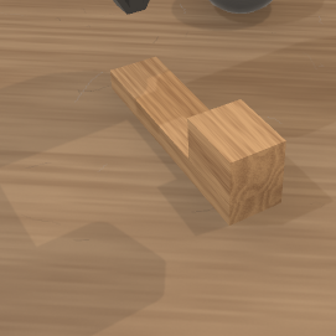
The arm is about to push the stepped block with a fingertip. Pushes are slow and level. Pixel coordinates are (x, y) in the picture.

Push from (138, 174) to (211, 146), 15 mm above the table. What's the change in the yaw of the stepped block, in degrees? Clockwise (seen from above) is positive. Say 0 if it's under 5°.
-21
